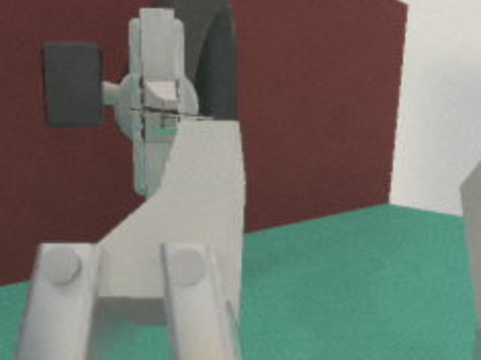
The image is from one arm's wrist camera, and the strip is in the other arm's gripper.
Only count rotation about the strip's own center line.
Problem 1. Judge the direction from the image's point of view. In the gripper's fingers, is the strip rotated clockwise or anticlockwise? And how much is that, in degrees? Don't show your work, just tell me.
clockwise, 6°
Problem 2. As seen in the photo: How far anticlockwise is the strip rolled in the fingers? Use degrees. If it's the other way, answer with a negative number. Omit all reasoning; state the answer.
-6
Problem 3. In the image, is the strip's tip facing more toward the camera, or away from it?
toward
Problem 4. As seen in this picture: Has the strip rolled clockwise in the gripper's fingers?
yes
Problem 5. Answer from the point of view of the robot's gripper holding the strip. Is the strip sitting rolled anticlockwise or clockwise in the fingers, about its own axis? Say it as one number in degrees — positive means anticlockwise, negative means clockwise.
+6
